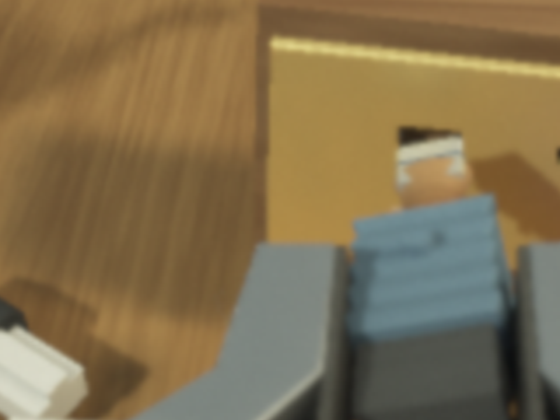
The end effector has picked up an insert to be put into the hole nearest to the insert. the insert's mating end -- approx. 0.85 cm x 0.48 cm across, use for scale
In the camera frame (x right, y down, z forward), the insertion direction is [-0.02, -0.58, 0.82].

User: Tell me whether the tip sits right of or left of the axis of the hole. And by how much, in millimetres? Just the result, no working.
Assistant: Right, 0.7 mm

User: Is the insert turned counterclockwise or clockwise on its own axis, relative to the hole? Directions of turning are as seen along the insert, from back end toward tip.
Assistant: Counterclockwise

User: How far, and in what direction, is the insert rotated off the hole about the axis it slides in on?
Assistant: 19.5 degrees counterclockwise

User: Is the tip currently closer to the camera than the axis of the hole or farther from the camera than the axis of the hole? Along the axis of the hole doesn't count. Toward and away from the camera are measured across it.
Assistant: Closer
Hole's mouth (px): (428, 143)
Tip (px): (432, 156)

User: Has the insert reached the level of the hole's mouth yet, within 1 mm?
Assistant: No
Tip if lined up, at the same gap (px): (427, 192)
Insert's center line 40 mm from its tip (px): (436, 375)

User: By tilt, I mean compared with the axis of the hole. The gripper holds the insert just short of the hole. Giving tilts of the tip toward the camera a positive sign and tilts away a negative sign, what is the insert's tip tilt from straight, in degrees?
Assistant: -6.8°

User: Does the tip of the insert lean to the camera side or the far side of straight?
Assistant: It leans to the far side, by 6.8°.
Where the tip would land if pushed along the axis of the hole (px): (433, 108)
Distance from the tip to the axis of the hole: 6.3 mm
